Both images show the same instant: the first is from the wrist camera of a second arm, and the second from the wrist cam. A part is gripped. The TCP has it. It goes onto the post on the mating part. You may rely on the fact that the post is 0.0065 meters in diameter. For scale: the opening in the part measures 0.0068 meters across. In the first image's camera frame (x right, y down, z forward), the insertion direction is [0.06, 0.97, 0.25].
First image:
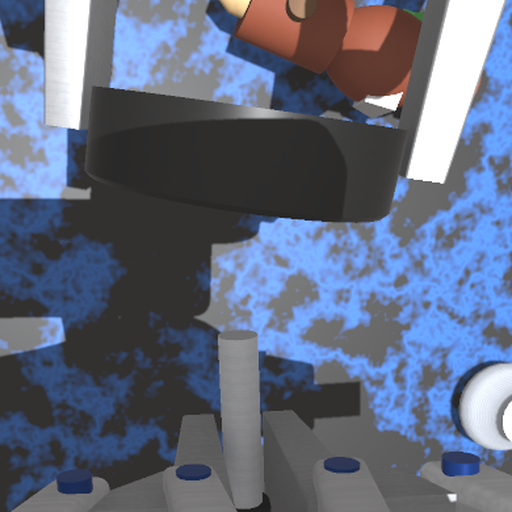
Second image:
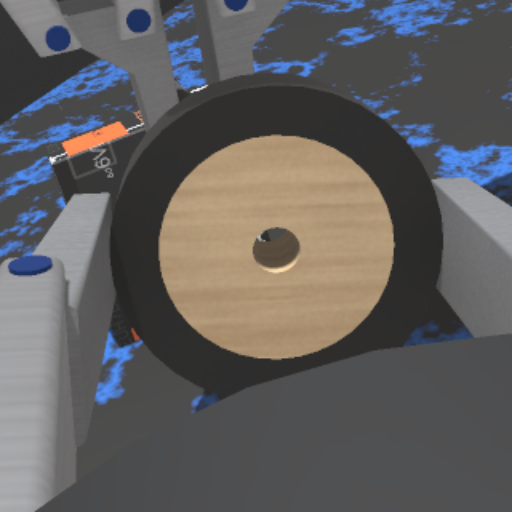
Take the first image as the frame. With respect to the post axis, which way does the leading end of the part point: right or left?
left
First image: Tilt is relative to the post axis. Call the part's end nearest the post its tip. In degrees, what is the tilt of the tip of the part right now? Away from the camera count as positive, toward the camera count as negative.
+3°
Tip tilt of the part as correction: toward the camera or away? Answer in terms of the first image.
As correction, the tip should be tilted 3° toward the camera.
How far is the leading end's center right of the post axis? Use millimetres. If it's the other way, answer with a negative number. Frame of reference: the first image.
+0.3
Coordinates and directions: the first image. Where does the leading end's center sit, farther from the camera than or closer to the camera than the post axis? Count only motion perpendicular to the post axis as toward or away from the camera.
farther
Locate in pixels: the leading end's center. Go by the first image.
[234, 192]
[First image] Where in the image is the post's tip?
[237, 334]
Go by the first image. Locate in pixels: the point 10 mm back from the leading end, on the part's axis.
[245, 126]
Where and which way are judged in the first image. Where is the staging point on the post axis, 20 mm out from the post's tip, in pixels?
[233, 211]
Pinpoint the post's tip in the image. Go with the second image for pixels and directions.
[231, 168]
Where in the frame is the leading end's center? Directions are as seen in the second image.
[267, 221]
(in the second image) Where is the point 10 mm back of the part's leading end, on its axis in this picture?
[274, 243]
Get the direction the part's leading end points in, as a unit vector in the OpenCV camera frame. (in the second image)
[-0.01, -0.19, 0.98]
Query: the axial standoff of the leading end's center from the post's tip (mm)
22.7 mm
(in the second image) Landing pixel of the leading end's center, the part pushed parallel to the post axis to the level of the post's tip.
[230, 179]
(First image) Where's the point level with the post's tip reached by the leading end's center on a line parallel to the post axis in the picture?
[239, 331]
